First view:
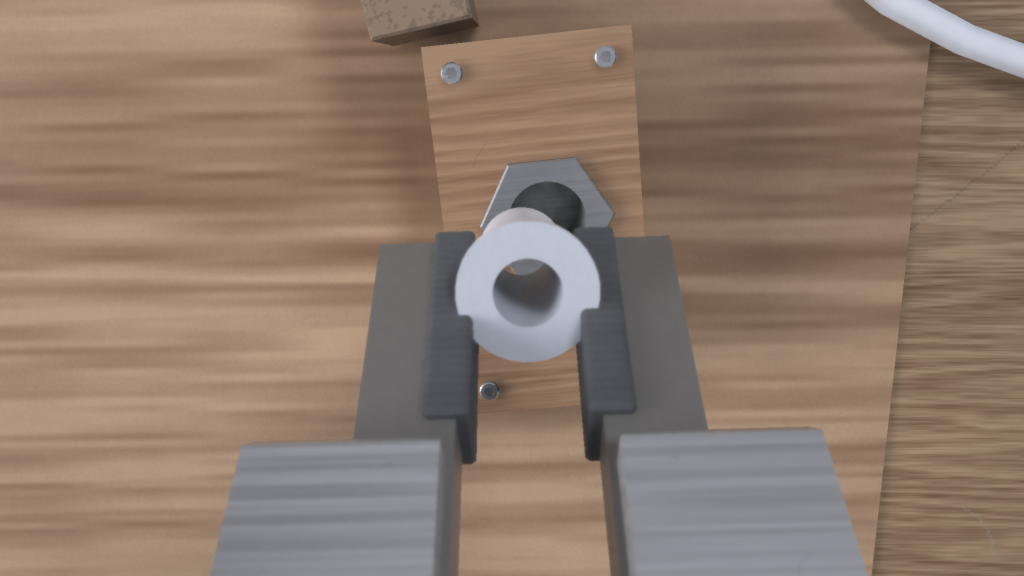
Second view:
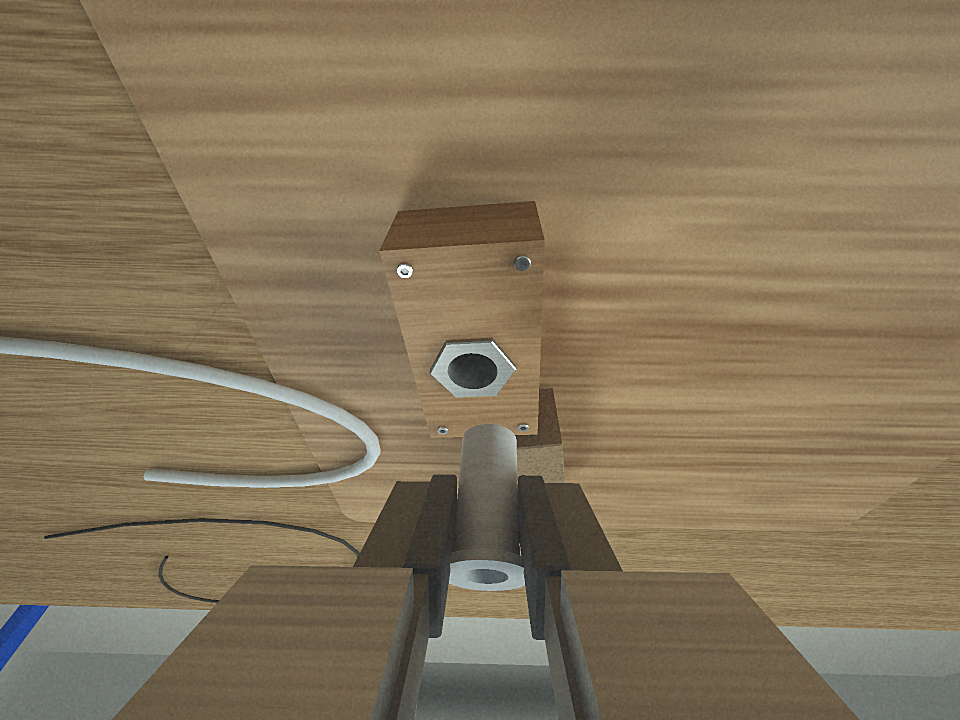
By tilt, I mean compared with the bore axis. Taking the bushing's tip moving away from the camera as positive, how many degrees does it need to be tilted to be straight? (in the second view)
2°

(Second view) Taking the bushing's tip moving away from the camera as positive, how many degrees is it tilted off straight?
-2°

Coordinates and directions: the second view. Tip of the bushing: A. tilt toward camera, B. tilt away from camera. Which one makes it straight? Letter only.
B

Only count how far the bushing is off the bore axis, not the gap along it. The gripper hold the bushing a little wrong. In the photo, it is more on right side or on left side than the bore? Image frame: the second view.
Right side
